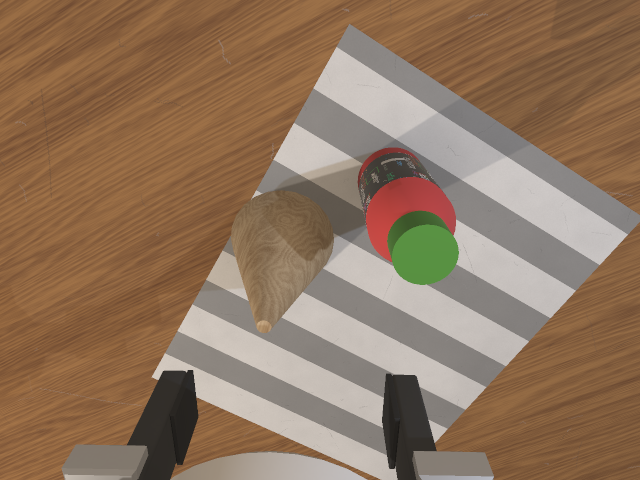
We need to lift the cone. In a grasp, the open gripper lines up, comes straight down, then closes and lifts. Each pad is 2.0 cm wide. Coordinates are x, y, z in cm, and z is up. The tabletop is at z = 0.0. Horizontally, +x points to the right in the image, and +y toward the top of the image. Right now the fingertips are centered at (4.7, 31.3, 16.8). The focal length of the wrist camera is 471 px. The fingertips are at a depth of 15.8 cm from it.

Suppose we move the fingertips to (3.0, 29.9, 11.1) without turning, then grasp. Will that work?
No.

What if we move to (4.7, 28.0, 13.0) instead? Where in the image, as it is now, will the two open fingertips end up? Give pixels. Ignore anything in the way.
(226, 392) and (369, 394)
